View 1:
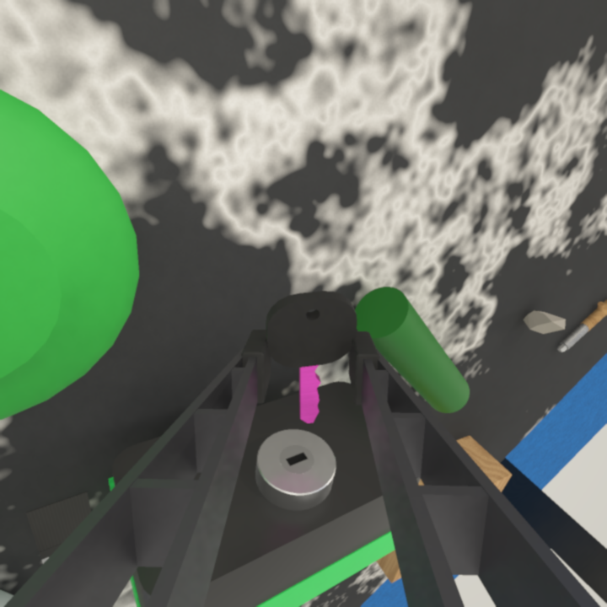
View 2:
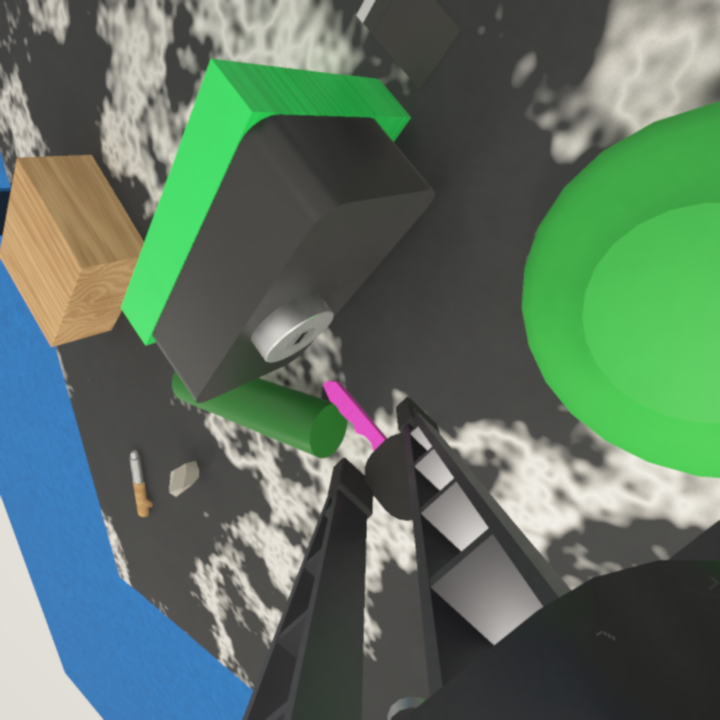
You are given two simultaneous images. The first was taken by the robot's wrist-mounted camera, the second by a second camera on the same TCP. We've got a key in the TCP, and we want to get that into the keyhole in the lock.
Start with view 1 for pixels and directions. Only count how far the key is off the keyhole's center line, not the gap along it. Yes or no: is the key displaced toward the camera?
No
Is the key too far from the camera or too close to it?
Too far from the camera, by 2.7 mm.
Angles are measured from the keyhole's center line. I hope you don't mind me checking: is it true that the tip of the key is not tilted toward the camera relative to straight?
Yes
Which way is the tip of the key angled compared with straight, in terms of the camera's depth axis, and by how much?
Away from the camera, 9°
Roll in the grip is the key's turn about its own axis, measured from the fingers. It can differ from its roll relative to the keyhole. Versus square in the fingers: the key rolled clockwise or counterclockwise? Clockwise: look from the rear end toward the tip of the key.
counterclockwise
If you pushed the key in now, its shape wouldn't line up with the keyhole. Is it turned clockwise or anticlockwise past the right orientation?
It's turned clockwise past it.
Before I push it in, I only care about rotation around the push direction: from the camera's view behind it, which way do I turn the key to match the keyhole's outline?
Counterclockwise
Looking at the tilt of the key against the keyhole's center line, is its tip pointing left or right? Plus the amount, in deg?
right, 6°
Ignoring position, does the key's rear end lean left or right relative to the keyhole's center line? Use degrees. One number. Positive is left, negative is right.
+6
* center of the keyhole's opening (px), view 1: (296, 459)
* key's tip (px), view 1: (309, 419)
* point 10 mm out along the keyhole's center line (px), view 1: (299, 440)
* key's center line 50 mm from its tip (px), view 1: (311, 313)
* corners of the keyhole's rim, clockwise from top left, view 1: (285, 459), (303, 452), (308, 458), (290, 466)
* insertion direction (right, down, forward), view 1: [-0.12, 0.85, 0.51]
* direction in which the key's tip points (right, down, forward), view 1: [0.00, 0.78, 0.63]
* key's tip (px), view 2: (326, 382)
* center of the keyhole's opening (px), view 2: (300, 338)
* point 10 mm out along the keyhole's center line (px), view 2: (316, 360)
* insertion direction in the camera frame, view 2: [-0.59, -0.79, 0.15]
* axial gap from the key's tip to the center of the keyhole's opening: 0.0183 m
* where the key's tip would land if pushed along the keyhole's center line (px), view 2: (297, 342)
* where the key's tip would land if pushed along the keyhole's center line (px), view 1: (303, 454)
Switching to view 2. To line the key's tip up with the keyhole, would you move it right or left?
right
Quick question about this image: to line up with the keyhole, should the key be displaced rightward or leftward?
It should be displaced rightward.
